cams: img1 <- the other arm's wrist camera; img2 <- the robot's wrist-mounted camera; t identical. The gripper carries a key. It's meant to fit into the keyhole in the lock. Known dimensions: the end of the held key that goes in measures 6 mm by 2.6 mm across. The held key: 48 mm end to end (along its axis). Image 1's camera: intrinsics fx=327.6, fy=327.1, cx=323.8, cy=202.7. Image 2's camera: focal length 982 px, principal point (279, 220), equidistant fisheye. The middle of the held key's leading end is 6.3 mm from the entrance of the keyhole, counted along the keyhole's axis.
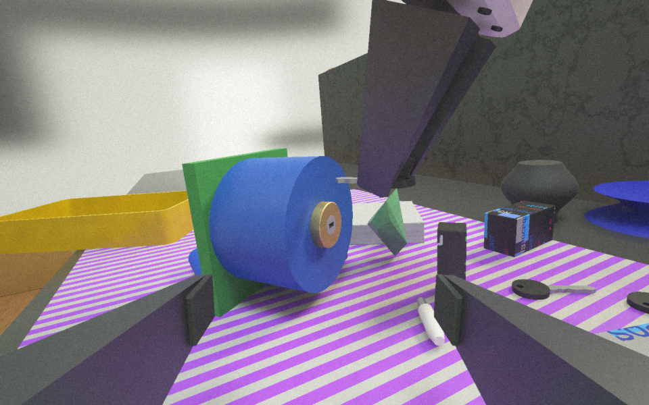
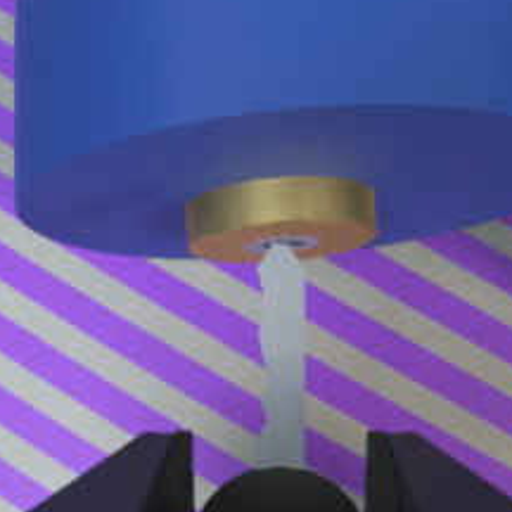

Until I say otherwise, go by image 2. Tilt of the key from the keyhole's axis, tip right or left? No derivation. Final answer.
Right
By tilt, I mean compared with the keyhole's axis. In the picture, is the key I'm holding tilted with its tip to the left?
No
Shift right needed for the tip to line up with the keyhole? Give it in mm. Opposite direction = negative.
0.5
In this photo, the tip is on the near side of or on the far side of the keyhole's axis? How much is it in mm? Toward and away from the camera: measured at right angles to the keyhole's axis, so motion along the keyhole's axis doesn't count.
Near side, 29.3 mm
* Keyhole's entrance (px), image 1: (331, 225)
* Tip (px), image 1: (336, 180)
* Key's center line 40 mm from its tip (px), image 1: (399, 181)
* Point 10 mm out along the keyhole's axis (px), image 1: (345, 226)
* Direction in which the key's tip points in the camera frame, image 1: [-0.83, -0.06, 0.56]
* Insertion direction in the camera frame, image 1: [-0.87, -0.04, 0.49]
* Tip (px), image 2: (279, 246)
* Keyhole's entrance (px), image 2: (283, 244)
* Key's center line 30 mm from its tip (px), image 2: (279, 491)
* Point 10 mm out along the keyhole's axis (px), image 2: (288, 308)
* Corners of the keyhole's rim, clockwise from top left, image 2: (262, 244), (303, 241), (303, 244), (263, 248)
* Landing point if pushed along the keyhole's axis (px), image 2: (275, 197)
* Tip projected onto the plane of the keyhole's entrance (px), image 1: (326, 179)
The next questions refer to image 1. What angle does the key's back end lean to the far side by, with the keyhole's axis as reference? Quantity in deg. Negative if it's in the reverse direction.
-5
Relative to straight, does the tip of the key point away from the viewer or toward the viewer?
away
